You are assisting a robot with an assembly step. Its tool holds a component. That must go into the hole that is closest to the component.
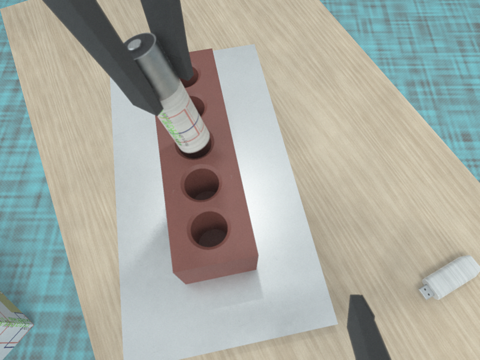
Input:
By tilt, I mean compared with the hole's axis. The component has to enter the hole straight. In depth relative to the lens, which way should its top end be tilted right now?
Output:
Toward the lens
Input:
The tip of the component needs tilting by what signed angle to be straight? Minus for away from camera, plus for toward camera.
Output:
-13°
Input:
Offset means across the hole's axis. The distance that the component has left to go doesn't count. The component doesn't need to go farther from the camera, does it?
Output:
Yes, it does.
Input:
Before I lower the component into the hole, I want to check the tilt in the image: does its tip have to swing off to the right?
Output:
No
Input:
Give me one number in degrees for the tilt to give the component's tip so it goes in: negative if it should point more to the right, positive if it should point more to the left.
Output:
+13°
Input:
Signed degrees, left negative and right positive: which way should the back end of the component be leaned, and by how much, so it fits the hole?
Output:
+13°
